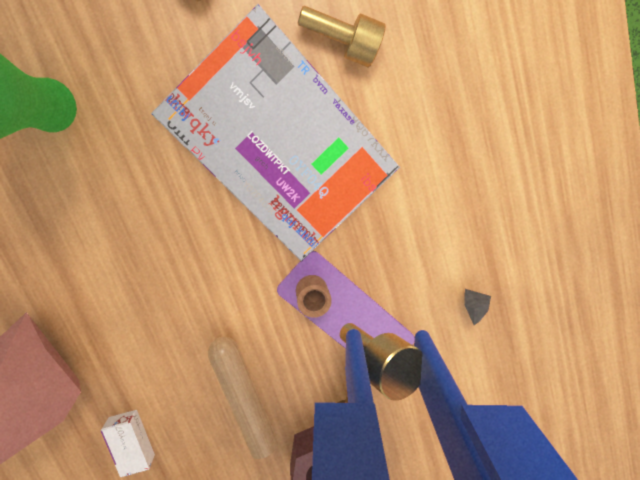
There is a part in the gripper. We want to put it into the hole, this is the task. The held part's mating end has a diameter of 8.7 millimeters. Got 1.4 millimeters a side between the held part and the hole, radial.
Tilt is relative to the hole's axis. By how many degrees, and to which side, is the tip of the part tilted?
20° to the left
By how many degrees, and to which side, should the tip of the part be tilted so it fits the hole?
20° to the right
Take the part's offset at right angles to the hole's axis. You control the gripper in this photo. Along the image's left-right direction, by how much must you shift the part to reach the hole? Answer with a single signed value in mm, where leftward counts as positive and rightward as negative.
+10.4 mm
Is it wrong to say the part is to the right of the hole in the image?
No
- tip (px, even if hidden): (347, 331)
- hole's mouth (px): (314, 301)
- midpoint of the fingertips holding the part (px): (386, 351)
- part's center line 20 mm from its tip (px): (373, 351)
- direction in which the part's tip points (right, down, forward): [-0.45, -0.19, 0.87]
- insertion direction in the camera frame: [-0.11, -0.22, 0.97]
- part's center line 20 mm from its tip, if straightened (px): (356, 354)
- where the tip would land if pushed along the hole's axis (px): (335, 300)
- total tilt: 21 degrees
